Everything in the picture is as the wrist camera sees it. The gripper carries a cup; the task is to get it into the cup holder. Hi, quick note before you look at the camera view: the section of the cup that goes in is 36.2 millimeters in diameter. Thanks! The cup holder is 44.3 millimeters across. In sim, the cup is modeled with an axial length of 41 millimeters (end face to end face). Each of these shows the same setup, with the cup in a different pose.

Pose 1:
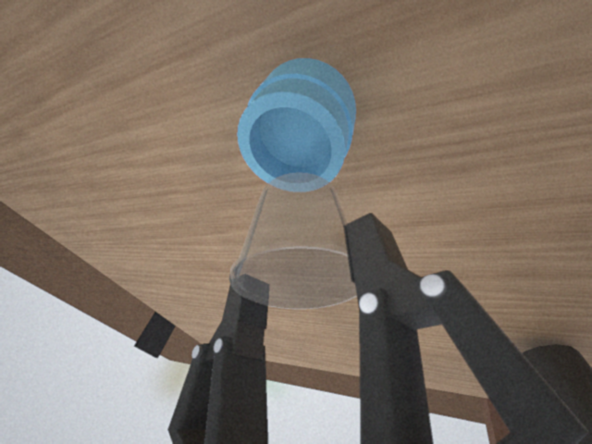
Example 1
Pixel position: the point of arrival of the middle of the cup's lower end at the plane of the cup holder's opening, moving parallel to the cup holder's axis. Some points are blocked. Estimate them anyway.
(310, 166)

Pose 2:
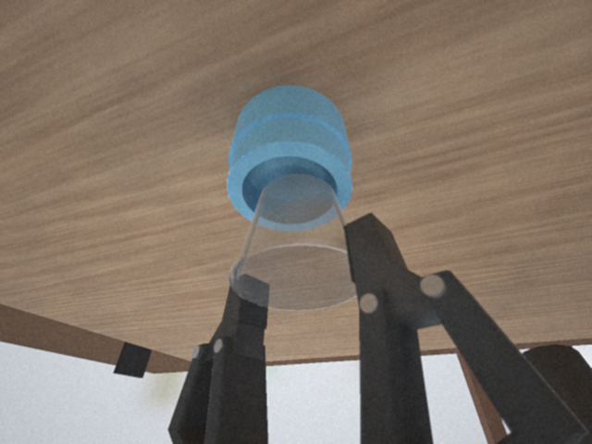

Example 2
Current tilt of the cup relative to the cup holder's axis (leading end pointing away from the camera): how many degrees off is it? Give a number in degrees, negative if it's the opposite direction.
2

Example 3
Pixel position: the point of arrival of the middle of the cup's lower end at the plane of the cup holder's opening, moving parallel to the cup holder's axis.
(297, 200)
